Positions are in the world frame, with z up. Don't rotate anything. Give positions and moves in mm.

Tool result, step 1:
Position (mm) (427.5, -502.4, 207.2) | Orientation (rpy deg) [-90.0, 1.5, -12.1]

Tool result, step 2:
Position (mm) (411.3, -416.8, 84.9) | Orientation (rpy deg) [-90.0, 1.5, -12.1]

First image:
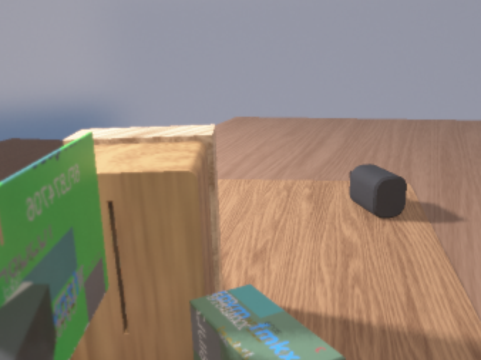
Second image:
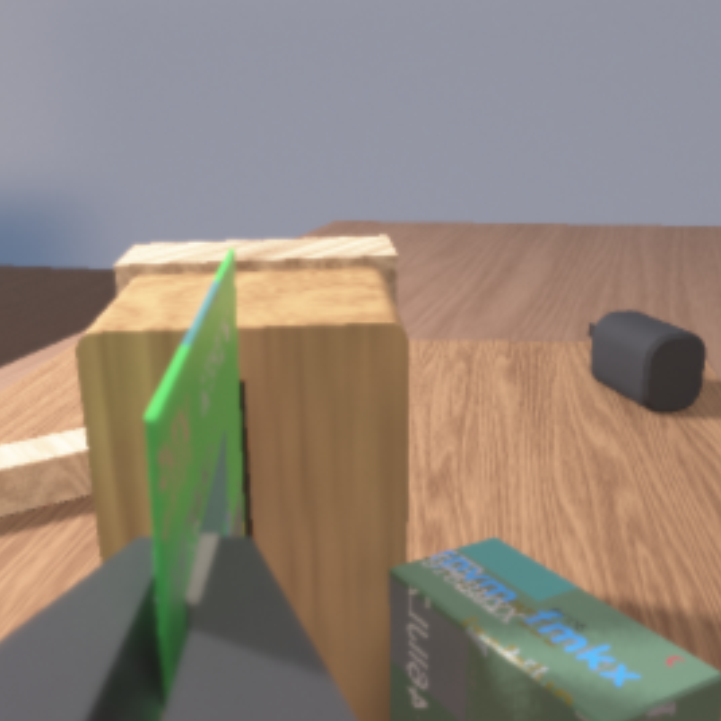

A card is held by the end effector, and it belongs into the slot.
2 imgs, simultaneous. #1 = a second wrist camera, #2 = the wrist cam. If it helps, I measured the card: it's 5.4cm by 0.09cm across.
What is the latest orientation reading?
[-90.0, 1.5, -12.1]
